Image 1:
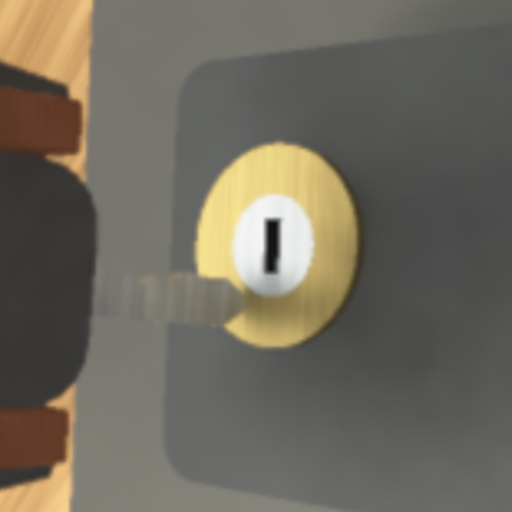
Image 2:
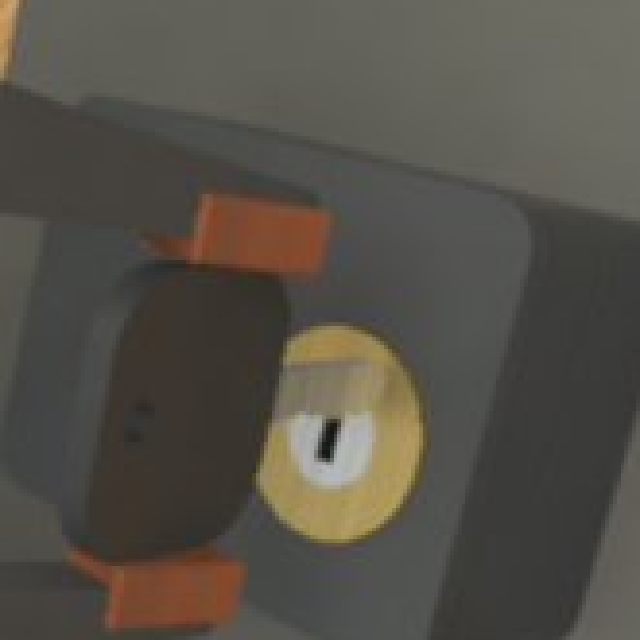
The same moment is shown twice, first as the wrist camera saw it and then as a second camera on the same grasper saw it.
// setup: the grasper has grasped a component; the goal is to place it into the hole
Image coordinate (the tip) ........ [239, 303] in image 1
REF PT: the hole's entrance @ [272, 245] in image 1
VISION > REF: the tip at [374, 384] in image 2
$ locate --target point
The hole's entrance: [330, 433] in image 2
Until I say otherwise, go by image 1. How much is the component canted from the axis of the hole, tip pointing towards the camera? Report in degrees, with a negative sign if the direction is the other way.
8
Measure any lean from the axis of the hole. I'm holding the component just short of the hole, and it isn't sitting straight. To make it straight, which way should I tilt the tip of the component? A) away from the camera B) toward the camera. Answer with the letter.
A
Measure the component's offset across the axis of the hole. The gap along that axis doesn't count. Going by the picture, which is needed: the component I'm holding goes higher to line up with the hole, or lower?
higher
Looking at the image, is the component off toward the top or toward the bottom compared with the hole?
It's off toward the bottom of the image.
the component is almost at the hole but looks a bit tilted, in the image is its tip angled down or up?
its tip is angled down.
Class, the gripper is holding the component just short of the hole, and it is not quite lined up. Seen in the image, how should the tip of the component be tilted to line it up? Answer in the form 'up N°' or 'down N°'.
up 3°
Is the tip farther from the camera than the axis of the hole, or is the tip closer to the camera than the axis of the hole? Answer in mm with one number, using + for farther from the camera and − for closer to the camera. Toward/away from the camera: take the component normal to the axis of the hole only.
4.3
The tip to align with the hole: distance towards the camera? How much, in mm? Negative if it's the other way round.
4.3
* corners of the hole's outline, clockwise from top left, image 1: [265, 217], [282, 217], [279, 273], [262, 273]
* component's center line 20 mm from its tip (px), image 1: [103, 289]
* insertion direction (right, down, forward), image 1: [0.80, 0.04, 0.60]
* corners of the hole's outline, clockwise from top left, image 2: [329, 401], [346, 408], [332, 465], [314, 458]
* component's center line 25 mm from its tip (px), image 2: [248, 401]
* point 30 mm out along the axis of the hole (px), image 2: [143, 433]
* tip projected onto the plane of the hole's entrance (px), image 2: [376, 384]
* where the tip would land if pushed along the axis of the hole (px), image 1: [241, 303]
